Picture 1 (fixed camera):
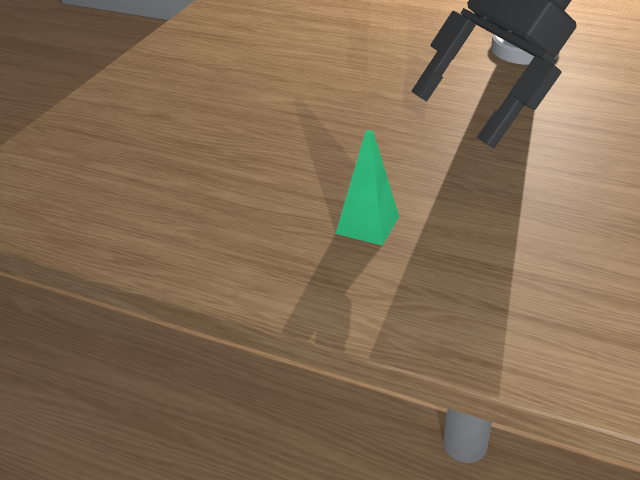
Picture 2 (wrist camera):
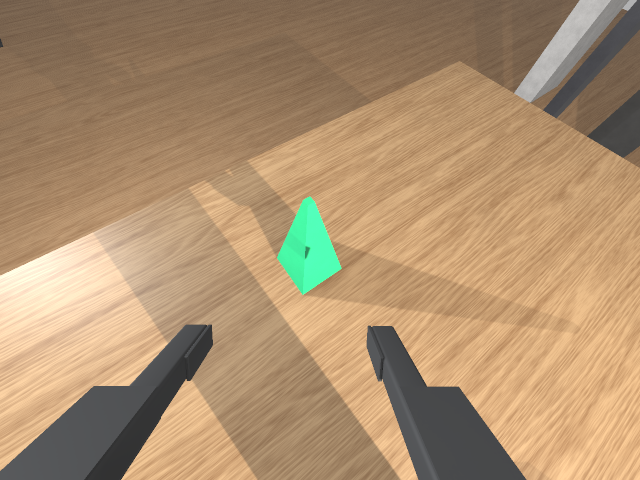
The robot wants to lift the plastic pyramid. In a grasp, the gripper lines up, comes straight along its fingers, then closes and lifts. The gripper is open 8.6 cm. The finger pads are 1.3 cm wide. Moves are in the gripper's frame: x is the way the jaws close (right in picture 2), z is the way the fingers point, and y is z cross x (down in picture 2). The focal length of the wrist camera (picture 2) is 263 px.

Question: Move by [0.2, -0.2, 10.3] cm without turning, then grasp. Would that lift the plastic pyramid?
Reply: No.

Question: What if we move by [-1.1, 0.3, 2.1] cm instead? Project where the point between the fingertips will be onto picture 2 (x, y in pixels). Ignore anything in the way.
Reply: [276, 321]

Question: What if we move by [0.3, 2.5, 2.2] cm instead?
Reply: [297, 350]

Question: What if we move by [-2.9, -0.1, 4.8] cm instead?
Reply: [255, 297]

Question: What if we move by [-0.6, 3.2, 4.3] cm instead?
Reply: [287, 342]

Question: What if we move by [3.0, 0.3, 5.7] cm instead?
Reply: [334, 298]

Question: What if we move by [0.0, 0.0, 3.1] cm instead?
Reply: [294, 309]

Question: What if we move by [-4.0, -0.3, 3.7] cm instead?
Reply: [236, 300]

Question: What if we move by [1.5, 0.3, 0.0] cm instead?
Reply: [317, 340]
